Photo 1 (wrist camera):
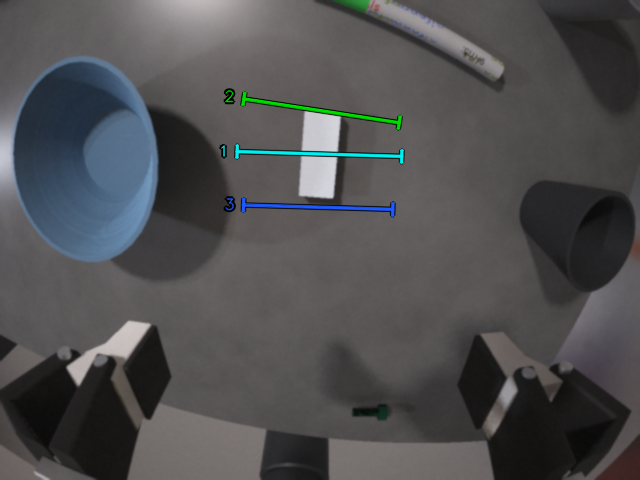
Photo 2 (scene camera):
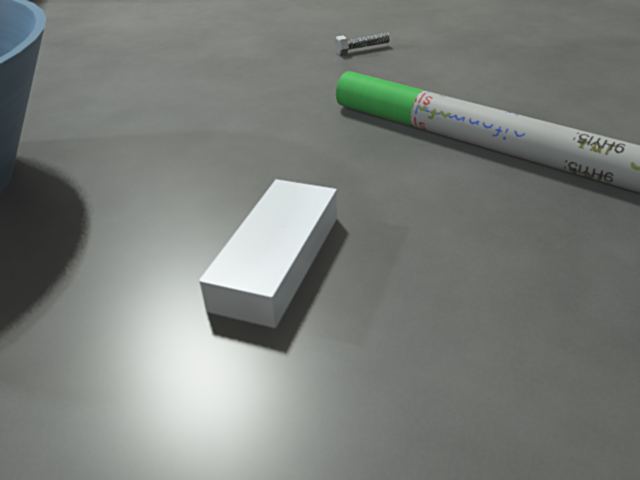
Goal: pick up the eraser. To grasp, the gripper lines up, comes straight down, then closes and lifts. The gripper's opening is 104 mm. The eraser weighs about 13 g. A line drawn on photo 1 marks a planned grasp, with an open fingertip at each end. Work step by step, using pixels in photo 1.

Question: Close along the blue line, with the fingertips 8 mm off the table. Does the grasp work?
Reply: Open fingertips: [243, 204] and [392, 209]
Way in: clear.
The fingers overlap it by 4 mm from their tips.
Width at the pads: 22 mm
Once gripped, the pads press on it head-on.
Weight: about 13 g
Center of mass: [319, 153], 27 mm horizontally from the middle of where it's gripped
The pads can hold that.
Answer: Yes.
